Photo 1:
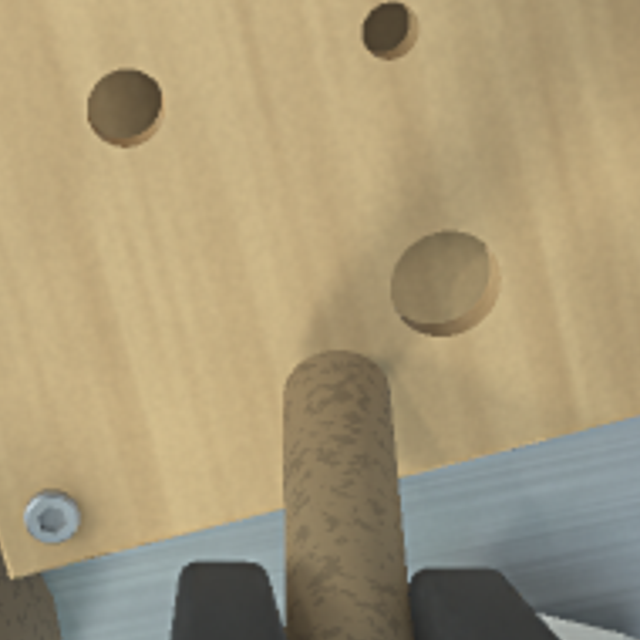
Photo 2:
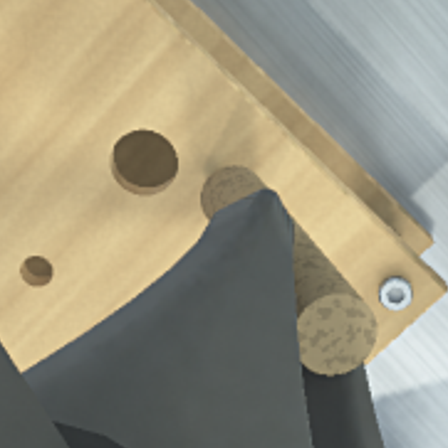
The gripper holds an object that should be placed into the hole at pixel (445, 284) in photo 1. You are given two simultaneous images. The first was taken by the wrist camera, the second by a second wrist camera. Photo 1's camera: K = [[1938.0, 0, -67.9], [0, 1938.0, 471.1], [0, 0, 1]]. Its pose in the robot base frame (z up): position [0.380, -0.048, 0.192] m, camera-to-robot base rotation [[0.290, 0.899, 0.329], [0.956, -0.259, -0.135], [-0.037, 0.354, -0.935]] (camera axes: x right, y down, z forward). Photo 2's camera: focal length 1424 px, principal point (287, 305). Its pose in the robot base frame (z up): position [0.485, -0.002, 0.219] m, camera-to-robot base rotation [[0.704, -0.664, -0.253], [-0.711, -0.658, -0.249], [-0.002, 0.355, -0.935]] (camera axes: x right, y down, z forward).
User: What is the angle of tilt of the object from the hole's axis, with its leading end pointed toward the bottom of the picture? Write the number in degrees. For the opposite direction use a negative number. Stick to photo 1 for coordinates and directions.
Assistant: -12
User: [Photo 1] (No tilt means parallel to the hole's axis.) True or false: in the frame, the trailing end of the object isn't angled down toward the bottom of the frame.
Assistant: False
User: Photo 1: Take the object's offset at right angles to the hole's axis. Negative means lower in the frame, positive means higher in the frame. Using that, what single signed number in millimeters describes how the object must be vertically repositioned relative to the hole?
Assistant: +9.1 mm
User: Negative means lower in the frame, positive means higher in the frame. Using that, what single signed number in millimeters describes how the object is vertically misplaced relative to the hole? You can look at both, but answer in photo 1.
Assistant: -9.1 mm
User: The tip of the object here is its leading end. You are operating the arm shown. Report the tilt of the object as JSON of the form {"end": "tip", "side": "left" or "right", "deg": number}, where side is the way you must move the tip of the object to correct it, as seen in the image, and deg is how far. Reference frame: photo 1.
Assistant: {"end": "tip", "side": "left", "deg": 6}
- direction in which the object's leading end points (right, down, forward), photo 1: [0.15, -0.54, 0.83]
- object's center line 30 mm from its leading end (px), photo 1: (346, 600)
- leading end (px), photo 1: (336, 395)
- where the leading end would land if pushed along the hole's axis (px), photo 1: (329, 382)
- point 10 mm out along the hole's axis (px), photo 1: (471, 316)
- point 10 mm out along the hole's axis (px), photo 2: (136, 182)
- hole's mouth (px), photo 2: (144, 162)
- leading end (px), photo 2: (232, 197)
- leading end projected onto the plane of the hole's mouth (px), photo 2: (233, 189)
